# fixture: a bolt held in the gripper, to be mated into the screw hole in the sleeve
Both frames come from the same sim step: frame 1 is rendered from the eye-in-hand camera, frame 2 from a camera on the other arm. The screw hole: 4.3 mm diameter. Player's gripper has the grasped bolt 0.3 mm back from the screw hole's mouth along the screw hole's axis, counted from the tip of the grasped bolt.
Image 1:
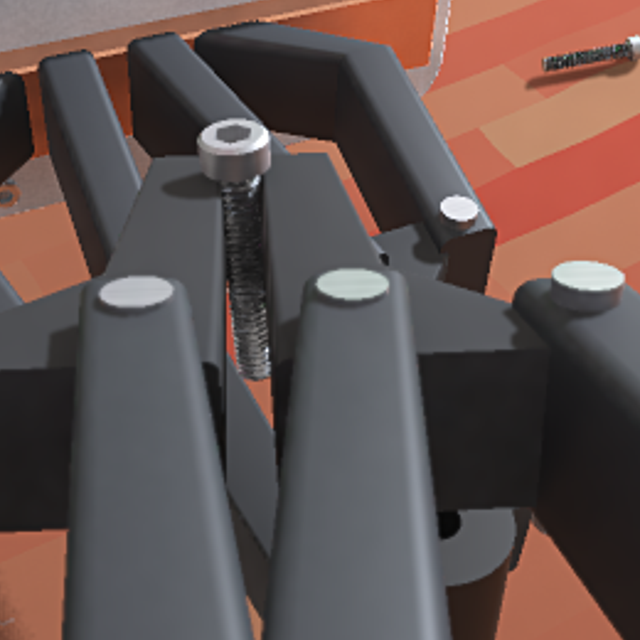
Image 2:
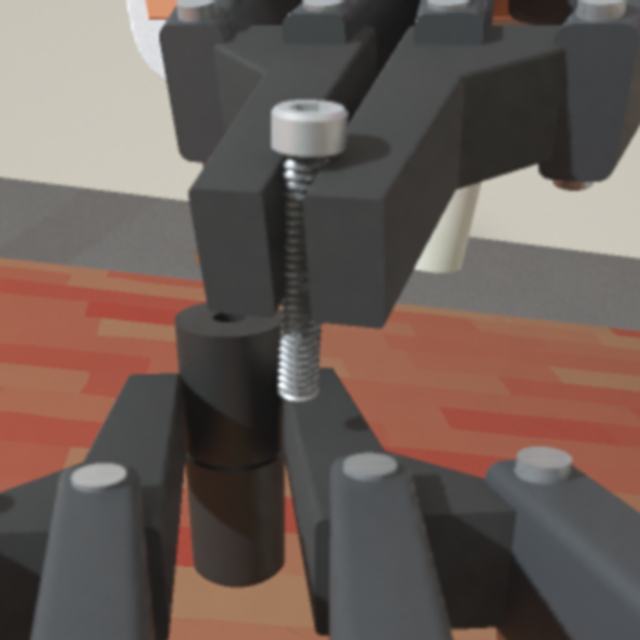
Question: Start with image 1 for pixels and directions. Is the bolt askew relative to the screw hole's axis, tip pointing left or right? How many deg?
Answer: right, 4°
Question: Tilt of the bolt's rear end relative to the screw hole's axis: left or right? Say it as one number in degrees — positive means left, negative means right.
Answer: 4
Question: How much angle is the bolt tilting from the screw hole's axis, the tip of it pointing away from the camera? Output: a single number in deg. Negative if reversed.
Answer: -4
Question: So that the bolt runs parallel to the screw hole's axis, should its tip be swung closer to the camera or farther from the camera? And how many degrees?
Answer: farther, 4°
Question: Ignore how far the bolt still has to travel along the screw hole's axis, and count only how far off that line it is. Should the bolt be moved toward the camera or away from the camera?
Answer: toward the camera
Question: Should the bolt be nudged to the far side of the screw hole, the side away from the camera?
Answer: No
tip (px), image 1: (256,369)
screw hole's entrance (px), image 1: (437,520)
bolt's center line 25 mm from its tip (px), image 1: (234,147)
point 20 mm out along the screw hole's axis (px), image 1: (457,351)
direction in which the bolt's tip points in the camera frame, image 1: [0.05, 0.82, 0.57]
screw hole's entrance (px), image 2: (229,317)
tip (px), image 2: (298,392)
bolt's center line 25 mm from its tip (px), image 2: (309,125)
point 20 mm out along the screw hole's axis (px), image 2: (222,144)
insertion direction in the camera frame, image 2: [0.01, 0.86, 0.51]
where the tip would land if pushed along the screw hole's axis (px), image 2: (298,395)
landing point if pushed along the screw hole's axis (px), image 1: (256,371)
